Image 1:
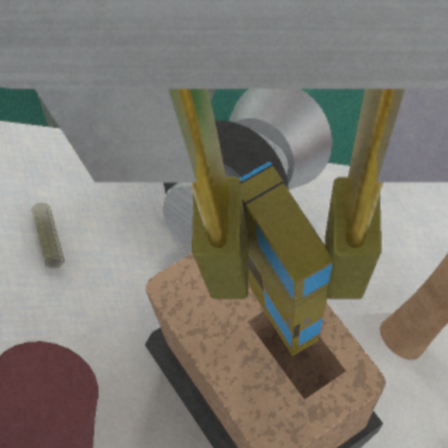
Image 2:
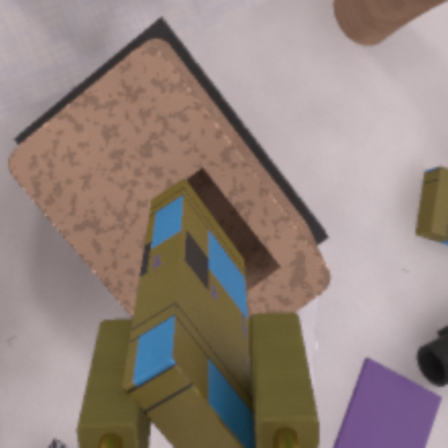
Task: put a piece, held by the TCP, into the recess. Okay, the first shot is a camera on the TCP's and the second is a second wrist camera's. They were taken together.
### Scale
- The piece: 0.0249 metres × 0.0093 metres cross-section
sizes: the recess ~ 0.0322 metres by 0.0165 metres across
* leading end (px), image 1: (284,314)
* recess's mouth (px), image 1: (296,346)
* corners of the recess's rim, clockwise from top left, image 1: (247,321), (288,295), (346,371), (304,399)
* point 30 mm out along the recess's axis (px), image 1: (298,310)
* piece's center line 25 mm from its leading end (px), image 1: (283,293)
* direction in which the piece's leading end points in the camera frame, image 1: [0.00, 0.22, 0.97]
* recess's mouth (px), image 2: (216,237)
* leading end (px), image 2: (198,229)
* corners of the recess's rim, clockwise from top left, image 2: (149,207), (202,167), (281,267), (229,305)
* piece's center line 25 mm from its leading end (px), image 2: (197,275)
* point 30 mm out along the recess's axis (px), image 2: (218,271)
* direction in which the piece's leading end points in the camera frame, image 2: [0.03, -0.44, 0.90]
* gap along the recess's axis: 13.1 mm
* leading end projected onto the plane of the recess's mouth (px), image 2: (198,216)
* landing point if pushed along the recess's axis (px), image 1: (283,330)
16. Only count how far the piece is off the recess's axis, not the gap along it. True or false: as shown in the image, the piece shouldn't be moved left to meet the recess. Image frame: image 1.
True
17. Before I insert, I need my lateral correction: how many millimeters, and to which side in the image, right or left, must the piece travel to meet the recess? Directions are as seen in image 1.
4.3 mm, right
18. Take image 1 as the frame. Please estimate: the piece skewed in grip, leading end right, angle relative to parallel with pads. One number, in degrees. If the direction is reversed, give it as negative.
0
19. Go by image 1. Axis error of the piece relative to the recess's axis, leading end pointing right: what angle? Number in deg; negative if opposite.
0
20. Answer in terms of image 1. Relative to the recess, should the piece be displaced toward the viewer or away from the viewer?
Toward the viewer
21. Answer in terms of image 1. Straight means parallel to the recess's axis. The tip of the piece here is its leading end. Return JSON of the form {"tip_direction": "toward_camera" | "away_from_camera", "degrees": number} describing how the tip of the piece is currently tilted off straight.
{"tip_direction": "away_from_camera", "degrees": 9}
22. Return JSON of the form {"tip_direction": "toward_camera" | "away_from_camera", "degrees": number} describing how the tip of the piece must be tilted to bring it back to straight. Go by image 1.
{"tip_direction": "toward_camera", "degrees": 9}
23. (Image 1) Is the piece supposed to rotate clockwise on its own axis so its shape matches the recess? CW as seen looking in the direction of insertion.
no
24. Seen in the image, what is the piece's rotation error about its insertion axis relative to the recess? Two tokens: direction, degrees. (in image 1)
clockwise 4
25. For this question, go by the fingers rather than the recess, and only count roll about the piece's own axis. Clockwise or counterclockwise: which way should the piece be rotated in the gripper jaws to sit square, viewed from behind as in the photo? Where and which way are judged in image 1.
Clockwise
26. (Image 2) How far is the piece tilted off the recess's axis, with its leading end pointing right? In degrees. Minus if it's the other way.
0
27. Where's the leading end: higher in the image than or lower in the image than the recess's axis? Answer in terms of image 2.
higher
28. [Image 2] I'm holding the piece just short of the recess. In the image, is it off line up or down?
up
